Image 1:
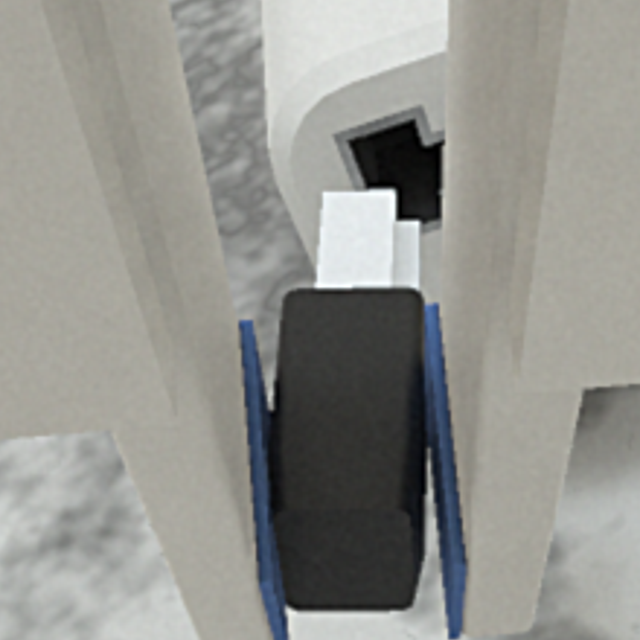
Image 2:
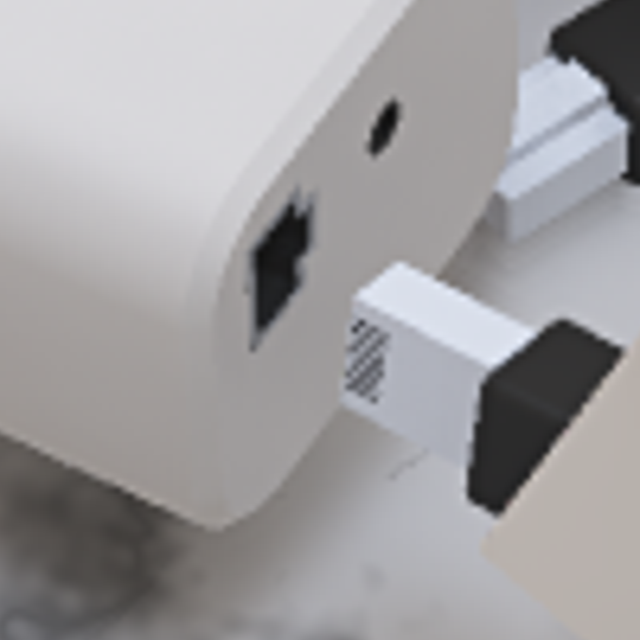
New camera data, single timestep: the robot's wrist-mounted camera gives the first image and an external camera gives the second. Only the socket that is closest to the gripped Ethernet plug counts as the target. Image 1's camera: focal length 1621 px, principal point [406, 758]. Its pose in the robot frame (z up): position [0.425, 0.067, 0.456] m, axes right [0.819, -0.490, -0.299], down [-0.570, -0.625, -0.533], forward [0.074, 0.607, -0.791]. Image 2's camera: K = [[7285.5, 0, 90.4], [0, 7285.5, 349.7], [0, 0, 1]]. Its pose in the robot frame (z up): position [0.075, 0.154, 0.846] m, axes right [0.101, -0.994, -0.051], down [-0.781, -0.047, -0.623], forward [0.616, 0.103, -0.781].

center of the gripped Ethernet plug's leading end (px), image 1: [362, 242]
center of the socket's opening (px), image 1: [399, 179]
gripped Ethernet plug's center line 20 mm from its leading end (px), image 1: [355, 384]
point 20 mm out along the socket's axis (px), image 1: [415, 309]
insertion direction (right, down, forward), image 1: [-0.08, -0.81, 0.58]
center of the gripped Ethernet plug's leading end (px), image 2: [367, 331]
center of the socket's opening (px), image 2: [276, 268]
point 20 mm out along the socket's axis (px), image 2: [477, 358]
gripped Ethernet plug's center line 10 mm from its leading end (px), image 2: [463, 381]
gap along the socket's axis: 11.5 mm
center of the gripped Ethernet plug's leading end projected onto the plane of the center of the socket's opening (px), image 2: [252, 279]
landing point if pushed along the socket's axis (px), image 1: [355, 170]
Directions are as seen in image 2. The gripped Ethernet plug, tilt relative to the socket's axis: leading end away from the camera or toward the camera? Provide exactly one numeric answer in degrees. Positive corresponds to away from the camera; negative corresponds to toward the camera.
4
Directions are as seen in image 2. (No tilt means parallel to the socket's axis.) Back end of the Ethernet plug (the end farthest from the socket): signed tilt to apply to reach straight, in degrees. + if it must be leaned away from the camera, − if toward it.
4°
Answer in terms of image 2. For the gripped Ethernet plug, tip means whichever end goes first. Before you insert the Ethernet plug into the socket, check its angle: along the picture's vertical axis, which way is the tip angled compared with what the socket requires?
Up
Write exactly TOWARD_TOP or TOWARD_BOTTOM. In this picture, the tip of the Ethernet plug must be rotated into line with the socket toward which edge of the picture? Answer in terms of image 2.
TOWARD_BOTTOM
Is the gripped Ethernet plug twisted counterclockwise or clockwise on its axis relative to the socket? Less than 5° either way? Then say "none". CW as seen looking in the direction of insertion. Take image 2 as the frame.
clockwise
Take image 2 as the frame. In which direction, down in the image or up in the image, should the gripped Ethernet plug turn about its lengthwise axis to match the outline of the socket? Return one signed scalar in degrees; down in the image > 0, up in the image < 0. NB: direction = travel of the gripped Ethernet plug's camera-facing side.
15
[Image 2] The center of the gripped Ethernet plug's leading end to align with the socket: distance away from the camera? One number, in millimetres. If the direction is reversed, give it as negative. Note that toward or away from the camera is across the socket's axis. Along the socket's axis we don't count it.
4.2
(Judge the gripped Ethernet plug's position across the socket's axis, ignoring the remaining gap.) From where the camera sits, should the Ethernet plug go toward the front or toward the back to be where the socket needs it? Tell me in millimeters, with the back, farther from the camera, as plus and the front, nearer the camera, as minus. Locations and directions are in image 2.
+4.2 mm
